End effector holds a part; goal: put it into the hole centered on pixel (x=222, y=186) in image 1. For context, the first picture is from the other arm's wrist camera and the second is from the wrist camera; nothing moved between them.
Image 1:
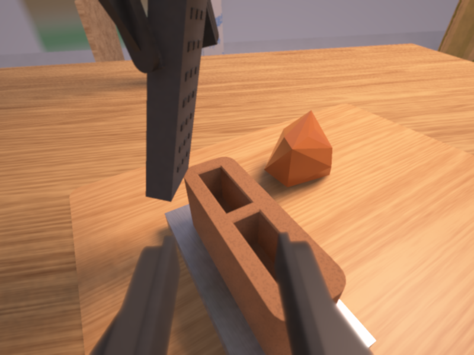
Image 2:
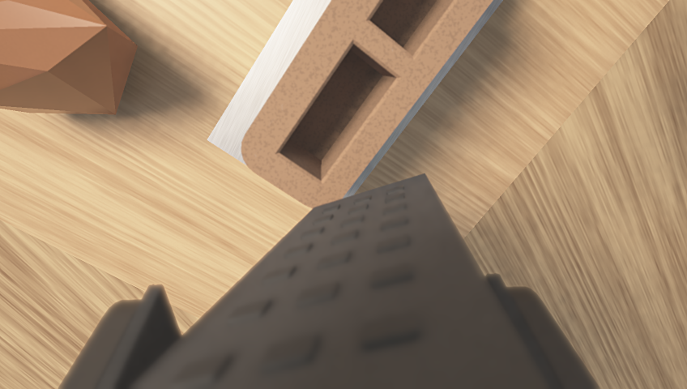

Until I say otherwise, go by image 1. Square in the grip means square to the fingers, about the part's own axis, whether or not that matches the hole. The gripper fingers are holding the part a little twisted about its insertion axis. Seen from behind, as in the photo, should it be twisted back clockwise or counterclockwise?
Clockwise
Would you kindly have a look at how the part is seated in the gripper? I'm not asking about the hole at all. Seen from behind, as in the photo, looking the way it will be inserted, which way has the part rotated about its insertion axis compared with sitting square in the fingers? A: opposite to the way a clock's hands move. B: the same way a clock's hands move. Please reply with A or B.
A
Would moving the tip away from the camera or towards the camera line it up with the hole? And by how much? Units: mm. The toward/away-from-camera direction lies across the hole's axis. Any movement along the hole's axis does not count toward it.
8.7 mm towards
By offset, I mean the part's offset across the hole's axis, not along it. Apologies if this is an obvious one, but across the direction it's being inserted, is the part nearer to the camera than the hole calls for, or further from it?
further
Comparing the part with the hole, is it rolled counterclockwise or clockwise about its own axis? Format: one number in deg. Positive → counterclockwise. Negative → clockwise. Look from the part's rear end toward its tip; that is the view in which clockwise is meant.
-35
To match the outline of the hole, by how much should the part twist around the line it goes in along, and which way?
Anticlockwise, 35°.
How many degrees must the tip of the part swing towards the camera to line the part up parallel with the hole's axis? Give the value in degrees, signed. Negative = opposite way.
-4
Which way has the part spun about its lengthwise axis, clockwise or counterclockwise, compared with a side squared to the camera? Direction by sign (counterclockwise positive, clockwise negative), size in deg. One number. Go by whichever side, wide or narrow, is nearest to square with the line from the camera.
-15
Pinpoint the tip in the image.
(169, 181)
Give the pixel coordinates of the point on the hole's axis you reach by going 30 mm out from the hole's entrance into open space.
(219, 144)
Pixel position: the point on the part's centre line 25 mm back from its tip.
(171, 144)
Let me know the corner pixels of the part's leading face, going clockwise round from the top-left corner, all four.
(167, 163), (188, 168), (171, 202), (145, 196)
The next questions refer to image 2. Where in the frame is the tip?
(374, 210)
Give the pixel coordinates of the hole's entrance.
(336, 116)
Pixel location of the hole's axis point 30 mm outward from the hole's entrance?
(340, 133)
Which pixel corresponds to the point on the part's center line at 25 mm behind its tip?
(368, 232)
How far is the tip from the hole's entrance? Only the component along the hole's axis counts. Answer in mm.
4.1 mm
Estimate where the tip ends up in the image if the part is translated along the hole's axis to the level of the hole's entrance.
(372, 206)
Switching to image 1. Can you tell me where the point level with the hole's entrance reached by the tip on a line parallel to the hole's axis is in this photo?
(170, 186)
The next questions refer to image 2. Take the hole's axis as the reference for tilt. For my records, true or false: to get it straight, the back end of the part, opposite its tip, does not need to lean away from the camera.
False
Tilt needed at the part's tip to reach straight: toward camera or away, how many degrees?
Toward, 12°
